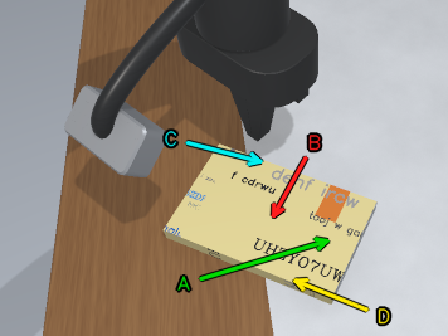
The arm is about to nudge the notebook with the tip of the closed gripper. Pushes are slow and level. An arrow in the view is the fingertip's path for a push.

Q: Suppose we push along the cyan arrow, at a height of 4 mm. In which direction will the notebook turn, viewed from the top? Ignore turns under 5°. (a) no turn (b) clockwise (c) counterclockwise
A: b
